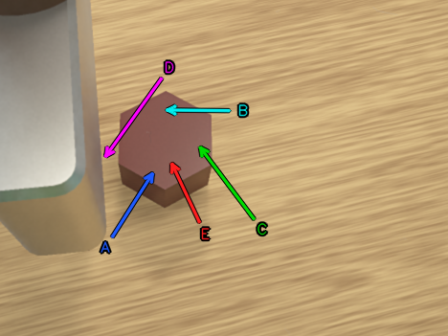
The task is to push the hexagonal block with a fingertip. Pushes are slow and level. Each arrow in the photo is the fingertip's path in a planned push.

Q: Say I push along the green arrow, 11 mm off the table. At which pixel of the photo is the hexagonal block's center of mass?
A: (165, 150)

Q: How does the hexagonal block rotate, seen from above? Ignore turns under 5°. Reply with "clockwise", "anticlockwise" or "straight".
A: anticlockwise
